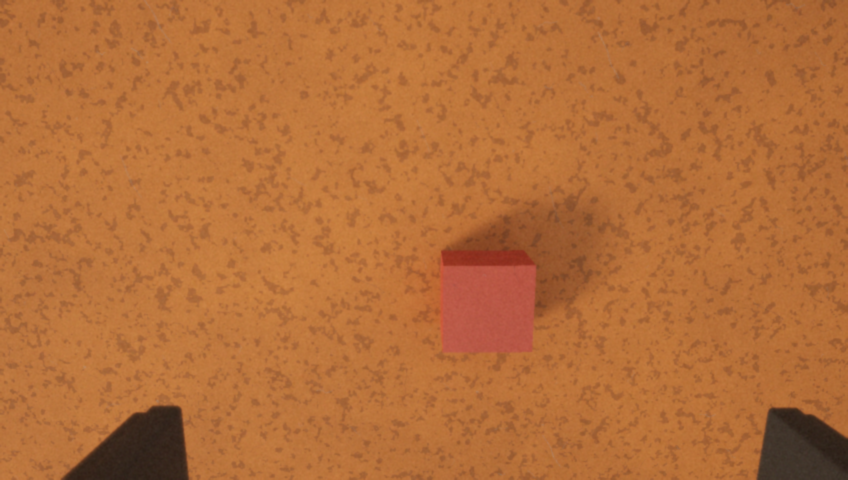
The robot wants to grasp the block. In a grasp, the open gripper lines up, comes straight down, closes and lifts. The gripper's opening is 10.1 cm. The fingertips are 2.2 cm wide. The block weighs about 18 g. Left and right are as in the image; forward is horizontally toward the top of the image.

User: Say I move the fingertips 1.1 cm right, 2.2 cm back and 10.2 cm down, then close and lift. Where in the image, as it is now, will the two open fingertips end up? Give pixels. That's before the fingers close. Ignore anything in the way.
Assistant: [341, 344] and [610, 345]

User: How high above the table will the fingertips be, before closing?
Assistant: 0.5 cm

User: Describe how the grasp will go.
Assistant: It's held firmly, and lifts cleanly.

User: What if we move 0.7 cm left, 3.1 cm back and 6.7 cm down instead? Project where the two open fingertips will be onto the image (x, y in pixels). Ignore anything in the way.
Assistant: [268, 416] and [589, 417]

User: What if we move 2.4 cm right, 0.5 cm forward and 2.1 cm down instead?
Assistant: [341, 382] and [810, 384]

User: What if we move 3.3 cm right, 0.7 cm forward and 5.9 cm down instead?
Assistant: [390, 313] and [745, 315]
